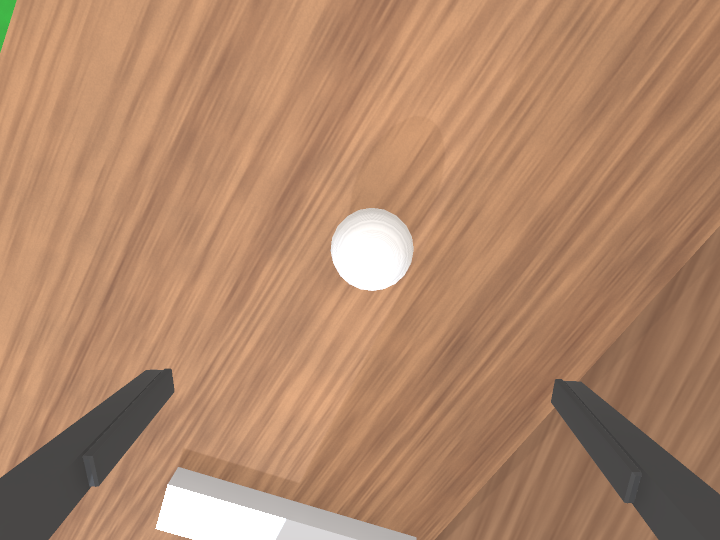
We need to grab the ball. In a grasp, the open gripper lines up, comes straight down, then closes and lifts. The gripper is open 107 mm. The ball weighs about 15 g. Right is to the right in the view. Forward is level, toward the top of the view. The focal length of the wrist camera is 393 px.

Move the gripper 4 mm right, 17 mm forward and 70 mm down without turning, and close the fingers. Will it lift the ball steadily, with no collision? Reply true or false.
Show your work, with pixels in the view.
Open fingertips: [252, 257] and [495, 263]
Their height above the table: 19 mm
Way in: clear.
The fingers overlap it by 17 mm from their tips.
Width at the pads: 35 mm
Once gripped, the pads press on it about 15° from head-on.
Weight: about 15 g
Center of mass: [372, 249], 5 mm horizontally from the middle of where it's gripped
The pads can hold that.
Answer: true

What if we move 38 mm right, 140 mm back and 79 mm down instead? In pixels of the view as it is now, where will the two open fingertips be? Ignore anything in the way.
[336, 517] and [522, 523]

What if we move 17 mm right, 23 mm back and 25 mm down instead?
[261, 397] and [560, 405]

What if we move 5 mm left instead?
[156, 379] and [534, 389]
